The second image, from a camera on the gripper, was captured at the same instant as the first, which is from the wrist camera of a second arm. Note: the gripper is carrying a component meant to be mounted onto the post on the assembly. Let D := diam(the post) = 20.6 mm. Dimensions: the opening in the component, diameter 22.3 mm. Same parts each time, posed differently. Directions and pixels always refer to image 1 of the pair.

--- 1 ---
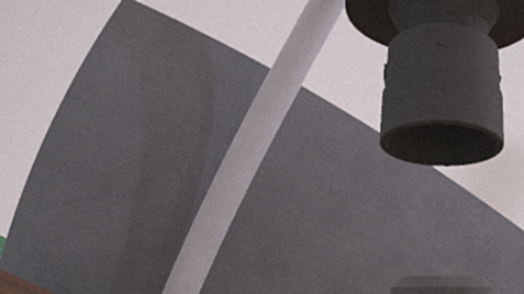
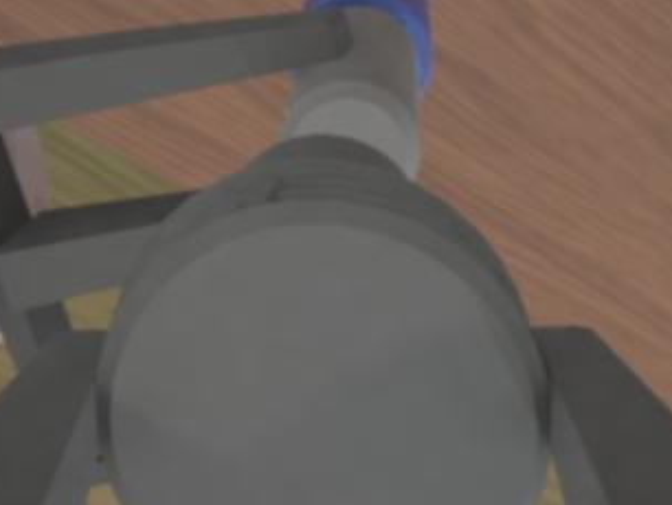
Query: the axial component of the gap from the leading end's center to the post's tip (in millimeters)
26.1

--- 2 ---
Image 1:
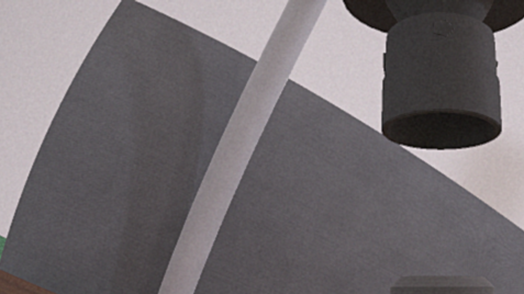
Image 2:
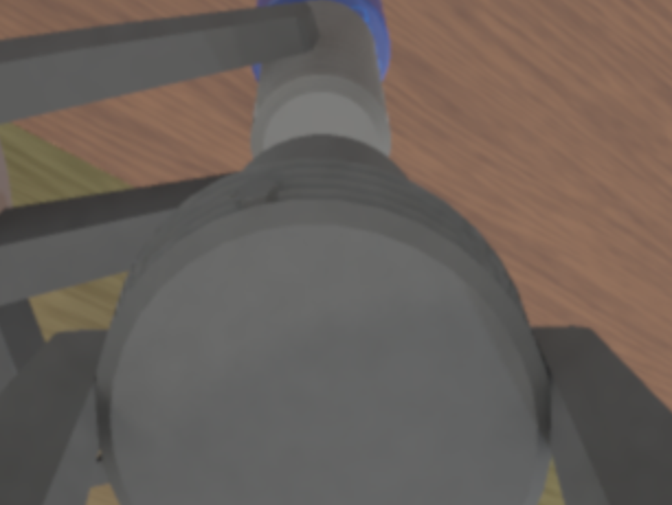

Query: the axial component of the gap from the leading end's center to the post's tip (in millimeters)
29.9

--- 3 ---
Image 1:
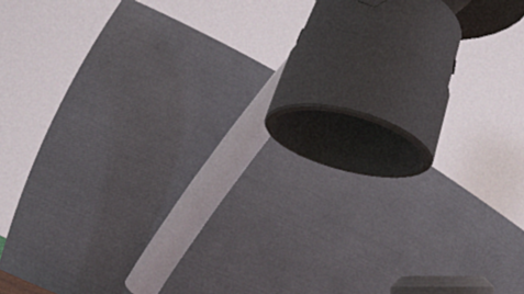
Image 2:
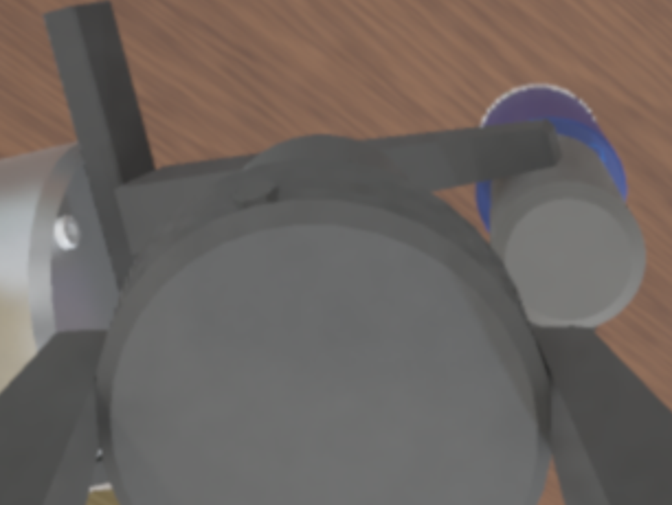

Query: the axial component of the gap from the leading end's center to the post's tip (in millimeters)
17.9

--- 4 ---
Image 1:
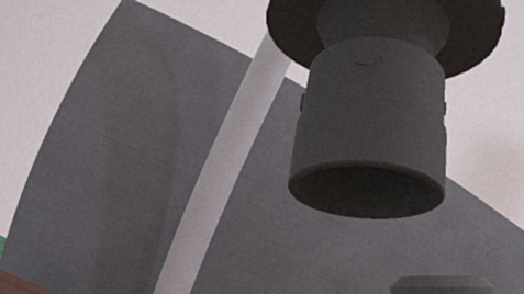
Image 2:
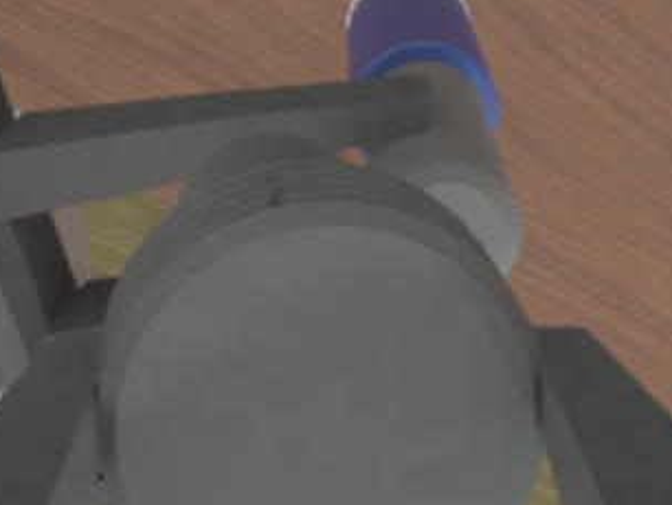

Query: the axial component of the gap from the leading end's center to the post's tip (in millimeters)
12.4

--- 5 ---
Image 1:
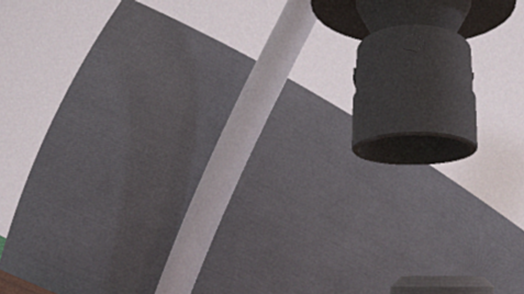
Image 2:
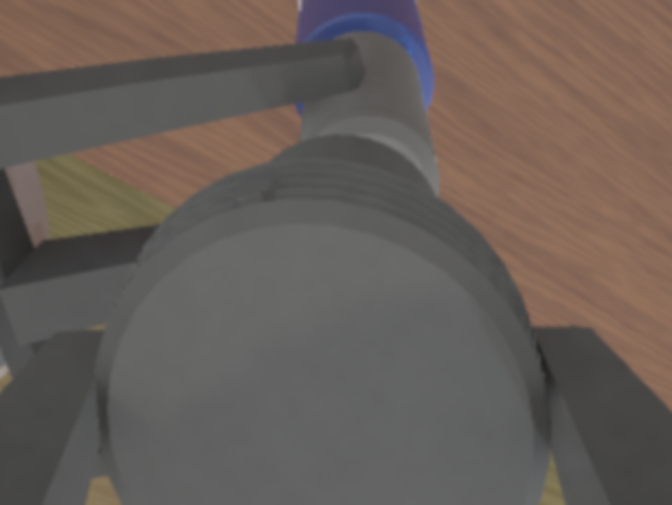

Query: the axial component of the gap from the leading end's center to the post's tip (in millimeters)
24.9
